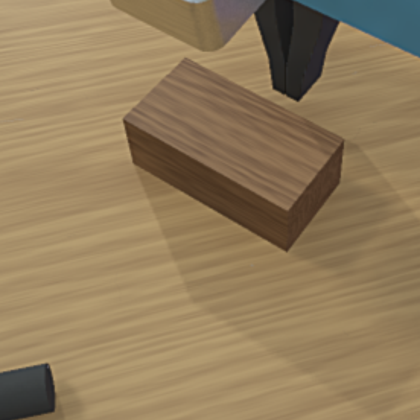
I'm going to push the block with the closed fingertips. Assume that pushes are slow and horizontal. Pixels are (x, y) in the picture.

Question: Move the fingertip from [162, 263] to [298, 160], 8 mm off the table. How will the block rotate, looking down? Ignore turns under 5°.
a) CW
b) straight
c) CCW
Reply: c
